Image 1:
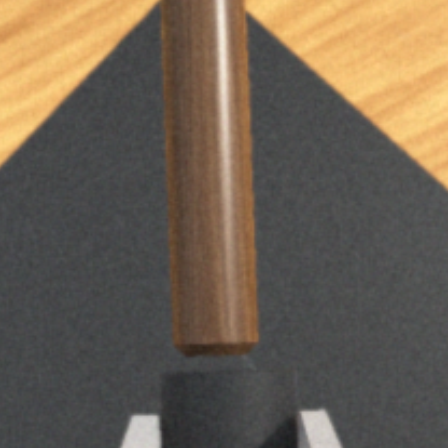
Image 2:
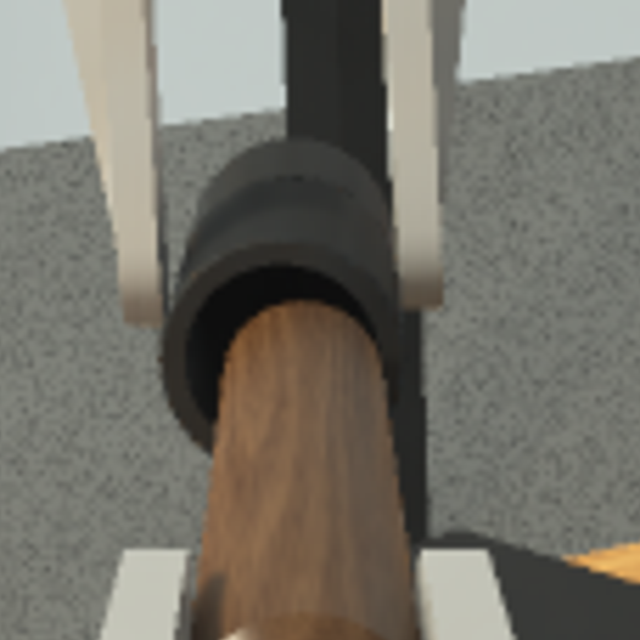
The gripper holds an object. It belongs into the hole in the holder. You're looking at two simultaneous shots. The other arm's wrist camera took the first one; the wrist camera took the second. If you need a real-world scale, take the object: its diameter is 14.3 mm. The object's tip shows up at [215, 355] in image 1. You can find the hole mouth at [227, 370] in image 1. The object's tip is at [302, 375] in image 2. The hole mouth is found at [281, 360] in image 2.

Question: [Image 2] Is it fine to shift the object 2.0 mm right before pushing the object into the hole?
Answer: No. That move goes the wrong way. Move the object 2.0 mm left. Then guide it straight in.
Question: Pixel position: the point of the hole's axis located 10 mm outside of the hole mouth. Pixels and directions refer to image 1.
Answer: [226, 310]
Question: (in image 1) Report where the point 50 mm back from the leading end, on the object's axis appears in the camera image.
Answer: [204, 59]
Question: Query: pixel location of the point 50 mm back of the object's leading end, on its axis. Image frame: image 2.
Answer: [304, 525]
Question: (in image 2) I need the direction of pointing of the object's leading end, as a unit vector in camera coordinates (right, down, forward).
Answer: [0.08, -0.21, 0.97]
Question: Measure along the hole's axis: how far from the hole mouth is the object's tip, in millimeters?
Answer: 2.5 mm
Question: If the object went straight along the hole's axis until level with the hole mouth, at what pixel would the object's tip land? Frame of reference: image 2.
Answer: [302, 368]
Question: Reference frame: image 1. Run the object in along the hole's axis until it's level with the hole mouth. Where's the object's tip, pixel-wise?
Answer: [216, 370]
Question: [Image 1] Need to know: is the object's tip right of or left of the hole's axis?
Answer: Left
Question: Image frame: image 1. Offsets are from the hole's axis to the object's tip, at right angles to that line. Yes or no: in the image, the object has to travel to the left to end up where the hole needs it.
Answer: No
